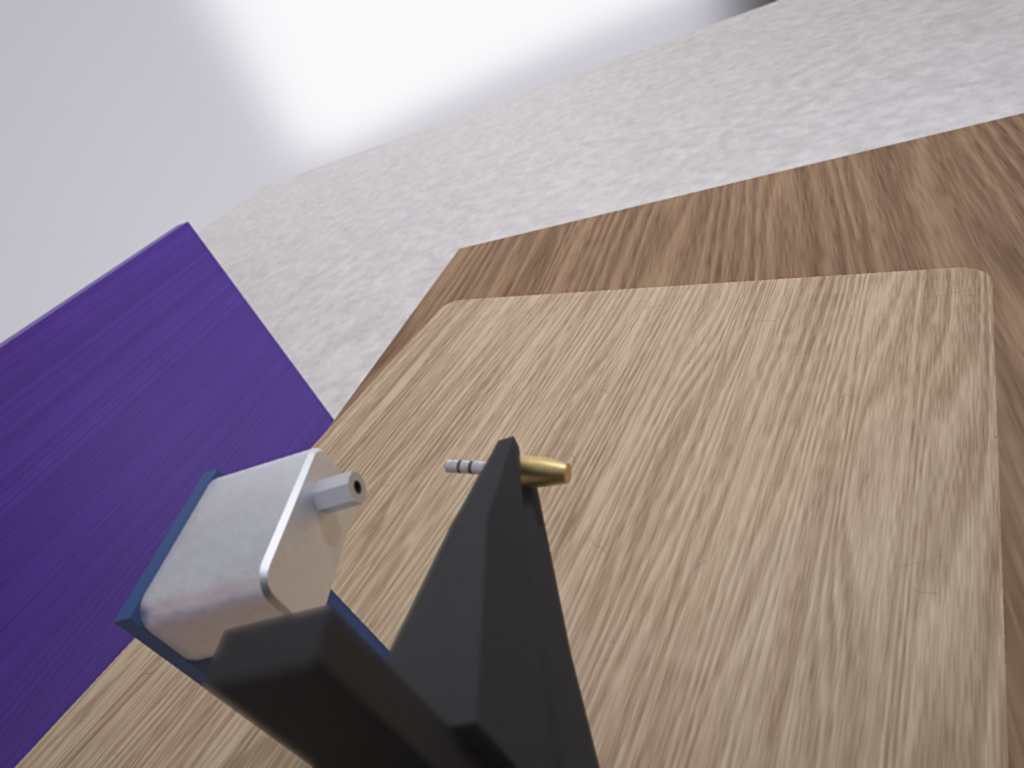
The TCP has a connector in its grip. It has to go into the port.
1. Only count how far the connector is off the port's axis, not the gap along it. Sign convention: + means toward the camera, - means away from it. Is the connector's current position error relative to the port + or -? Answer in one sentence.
The error is -.

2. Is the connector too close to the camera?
No.

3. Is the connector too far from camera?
Yes

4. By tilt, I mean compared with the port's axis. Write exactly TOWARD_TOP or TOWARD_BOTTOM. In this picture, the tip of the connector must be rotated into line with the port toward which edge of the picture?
TOWARD_BOTTOM

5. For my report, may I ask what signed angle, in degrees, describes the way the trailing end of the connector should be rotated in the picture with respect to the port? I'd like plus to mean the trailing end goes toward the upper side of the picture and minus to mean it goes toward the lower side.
+16°

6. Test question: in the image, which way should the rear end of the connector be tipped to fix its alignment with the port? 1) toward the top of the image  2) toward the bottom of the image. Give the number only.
1

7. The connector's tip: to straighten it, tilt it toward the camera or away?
Toward, by 12°.

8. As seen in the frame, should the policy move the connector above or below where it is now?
Above

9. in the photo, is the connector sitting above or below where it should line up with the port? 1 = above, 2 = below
2
